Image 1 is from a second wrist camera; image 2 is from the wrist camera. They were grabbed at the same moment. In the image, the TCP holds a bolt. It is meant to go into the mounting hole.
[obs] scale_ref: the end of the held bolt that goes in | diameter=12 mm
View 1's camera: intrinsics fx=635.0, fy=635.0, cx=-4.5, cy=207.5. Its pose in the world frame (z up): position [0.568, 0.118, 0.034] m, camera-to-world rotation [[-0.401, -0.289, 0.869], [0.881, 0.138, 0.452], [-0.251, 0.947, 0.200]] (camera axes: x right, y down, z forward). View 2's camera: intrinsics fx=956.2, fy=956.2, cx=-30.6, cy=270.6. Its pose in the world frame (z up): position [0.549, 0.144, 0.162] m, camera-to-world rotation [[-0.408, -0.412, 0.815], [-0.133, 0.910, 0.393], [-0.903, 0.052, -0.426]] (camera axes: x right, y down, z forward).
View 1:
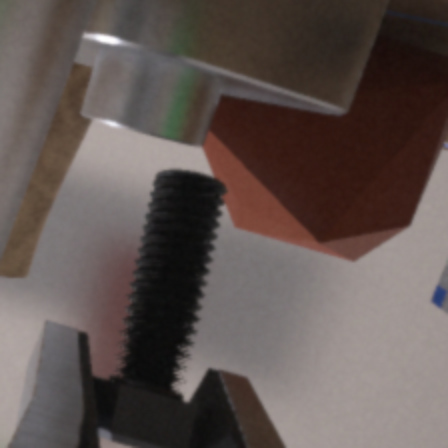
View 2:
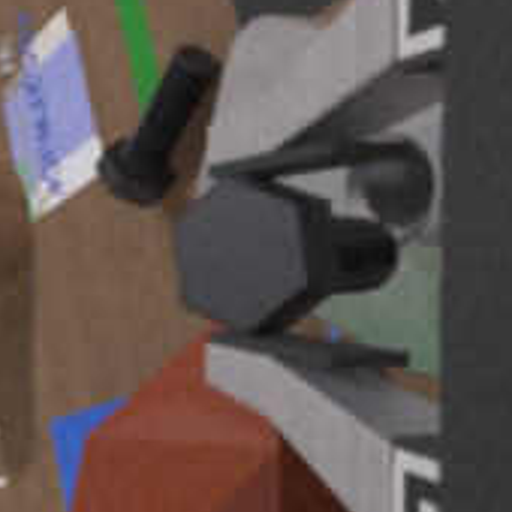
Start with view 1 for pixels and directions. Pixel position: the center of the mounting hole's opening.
(140, 131)
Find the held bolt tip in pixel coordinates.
(190, 181)
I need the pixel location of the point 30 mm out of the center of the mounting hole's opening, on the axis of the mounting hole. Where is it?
(88, 302)
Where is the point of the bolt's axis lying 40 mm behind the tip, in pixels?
(136, 427)
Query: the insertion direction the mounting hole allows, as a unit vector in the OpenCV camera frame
[0.25, -0.95, -0.20]
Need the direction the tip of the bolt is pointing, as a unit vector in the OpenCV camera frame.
[0.26, -0.94, 0.20]
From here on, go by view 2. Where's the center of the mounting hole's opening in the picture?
(388, 186)
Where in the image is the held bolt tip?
(361, 254)
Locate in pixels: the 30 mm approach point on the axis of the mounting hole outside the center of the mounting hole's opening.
(239, 189)
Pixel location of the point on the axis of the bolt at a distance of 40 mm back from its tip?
(245, 254)
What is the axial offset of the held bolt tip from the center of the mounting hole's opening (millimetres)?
5.8 mm
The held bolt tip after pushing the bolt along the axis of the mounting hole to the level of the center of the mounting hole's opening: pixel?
(388, 253)
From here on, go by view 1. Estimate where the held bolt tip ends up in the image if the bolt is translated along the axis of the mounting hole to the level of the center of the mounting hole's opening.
(201, 147)
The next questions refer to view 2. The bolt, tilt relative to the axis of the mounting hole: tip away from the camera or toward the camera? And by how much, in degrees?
Away, 23°
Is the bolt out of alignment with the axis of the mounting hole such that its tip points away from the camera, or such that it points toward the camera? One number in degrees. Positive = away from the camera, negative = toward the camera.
+23
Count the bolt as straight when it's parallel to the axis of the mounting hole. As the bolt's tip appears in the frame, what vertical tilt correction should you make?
Tip tilted up
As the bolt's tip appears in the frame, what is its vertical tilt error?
Tip tilted down
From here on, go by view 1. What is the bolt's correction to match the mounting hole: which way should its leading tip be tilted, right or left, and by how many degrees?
Right, 4 degrees
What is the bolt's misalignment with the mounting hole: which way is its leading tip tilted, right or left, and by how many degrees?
Left, 4 degrees
